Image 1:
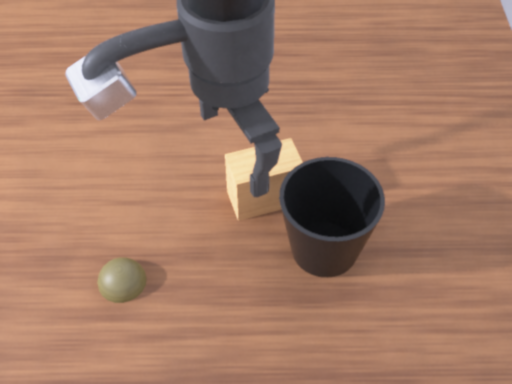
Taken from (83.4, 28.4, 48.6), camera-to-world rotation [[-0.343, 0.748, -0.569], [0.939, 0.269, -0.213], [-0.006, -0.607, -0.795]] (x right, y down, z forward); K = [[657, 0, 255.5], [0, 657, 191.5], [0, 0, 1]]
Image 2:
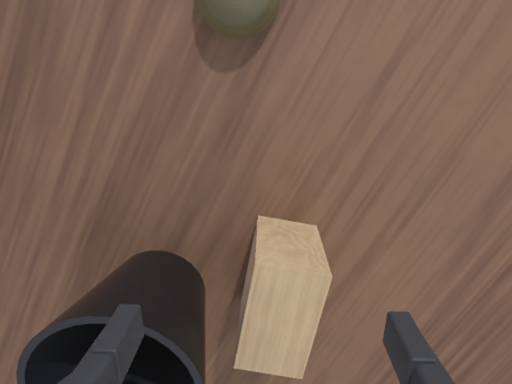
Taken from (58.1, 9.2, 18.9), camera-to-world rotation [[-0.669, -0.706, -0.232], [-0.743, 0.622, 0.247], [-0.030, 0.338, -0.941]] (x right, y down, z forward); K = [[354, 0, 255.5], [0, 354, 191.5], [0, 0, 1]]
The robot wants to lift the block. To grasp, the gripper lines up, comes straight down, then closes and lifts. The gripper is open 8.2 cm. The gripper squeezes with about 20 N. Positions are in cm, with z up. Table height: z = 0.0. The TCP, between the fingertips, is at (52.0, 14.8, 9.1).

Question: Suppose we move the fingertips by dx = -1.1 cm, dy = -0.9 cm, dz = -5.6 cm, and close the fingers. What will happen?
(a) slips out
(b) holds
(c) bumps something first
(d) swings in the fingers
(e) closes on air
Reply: b

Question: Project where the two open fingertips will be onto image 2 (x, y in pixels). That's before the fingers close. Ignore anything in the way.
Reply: (209, 246) and (377, 250)
